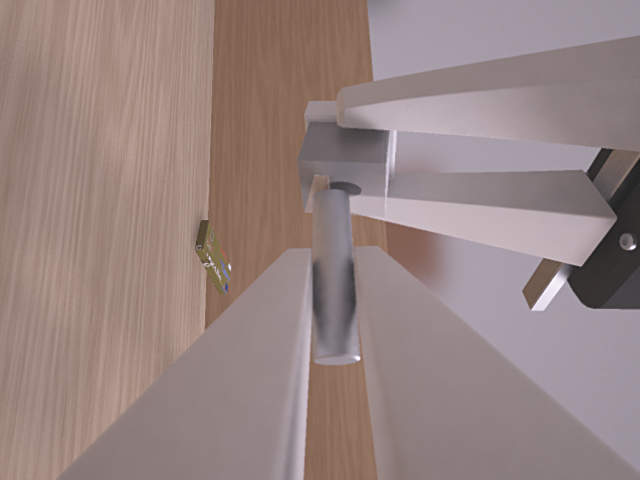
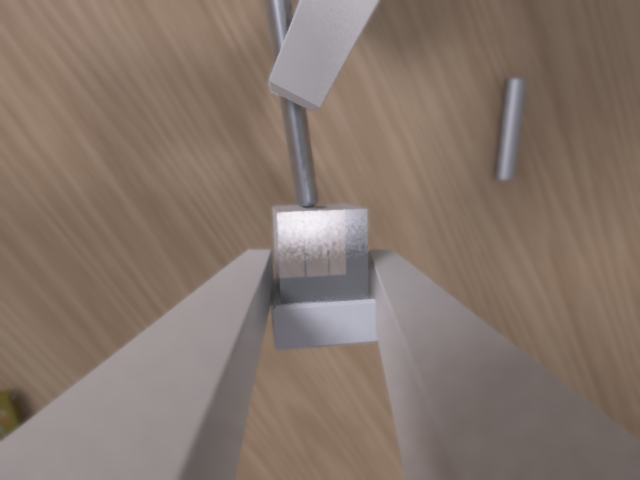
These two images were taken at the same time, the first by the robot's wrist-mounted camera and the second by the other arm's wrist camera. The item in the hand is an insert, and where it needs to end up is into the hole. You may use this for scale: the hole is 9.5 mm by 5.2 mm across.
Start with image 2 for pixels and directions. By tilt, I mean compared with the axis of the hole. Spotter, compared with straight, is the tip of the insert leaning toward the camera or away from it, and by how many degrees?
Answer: Away from the camera, 10°
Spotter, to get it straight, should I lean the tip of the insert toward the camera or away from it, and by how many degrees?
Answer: Toward the camera, 10°
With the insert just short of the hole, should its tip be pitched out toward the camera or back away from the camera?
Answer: Out toward the camera
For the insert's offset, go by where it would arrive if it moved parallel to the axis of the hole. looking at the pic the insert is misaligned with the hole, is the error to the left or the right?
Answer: to the left
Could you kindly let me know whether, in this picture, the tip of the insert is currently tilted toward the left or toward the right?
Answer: The tip is tilted toward the right.
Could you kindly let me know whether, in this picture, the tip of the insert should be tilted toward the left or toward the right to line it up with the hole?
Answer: The tip should be tilted toward the left.
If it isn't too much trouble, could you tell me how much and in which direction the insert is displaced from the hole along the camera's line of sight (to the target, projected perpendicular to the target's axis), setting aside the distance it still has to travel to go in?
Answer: 2.7 mm away from the camera
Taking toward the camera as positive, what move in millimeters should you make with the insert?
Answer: 2.7 mm
